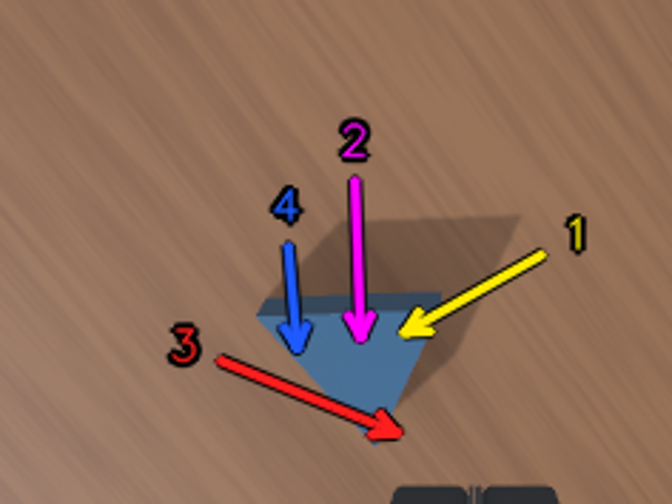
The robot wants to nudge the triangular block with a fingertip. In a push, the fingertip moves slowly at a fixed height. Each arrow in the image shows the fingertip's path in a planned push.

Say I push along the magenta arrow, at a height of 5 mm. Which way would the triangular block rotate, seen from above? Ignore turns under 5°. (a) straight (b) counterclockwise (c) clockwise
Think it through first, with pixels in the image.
The push goes from [354, 180] to [360, 337].
In the image, it goes mostly down.
The center of mass is at [360, 348]. Projected to the push's height, it's at [361, 344].
The push's line passes through the center of mass.
Pushing down, through the center of mass, slides it with almost no turn.
Answer: a
